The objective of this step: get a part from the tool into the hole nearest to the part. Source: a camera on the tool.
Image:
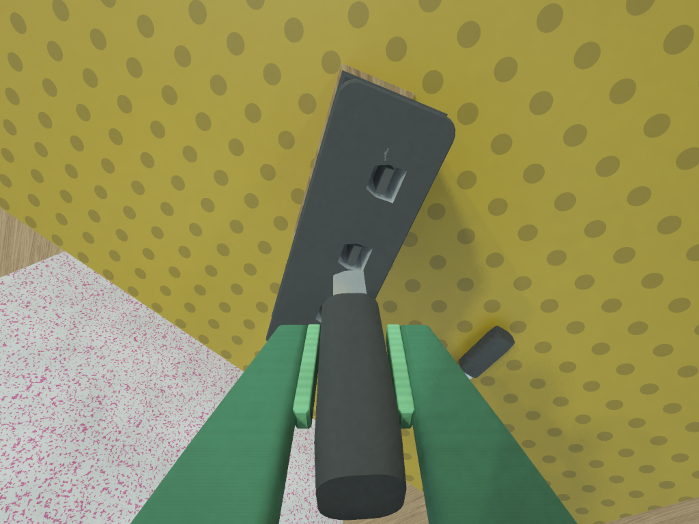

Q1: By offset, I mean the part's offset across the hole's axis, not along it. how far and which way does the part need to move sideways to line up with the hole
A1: 1.6 mm right
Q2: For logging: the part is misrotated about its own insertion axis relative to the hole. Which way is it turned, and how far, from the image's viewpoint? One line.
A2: counterclockwise 20 degrees
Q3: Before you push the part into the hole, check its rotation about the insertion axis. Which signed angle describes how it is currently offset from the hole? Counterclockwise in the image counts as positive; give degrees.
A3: +20°
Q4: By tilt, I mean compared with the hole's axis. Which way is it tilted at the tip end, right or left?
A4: left
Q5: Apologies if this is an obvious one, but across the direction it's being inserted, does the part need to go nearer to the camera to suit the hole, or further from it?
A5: nearer
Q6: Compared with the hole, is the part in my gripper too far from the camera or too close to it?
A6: It's too far from the camera.
